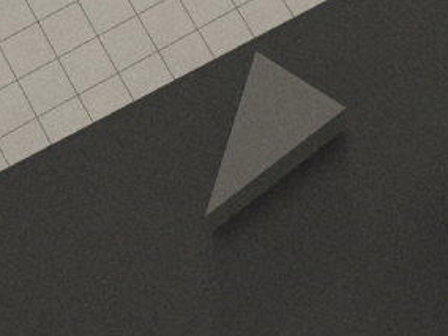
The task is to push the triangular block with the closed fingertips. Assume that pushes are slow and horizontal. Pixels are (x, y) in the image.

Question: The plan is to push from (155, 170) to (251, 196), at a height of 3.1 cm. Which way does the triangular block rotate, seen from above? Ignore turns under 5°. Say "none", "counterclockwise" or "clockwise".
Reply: counterclockwise
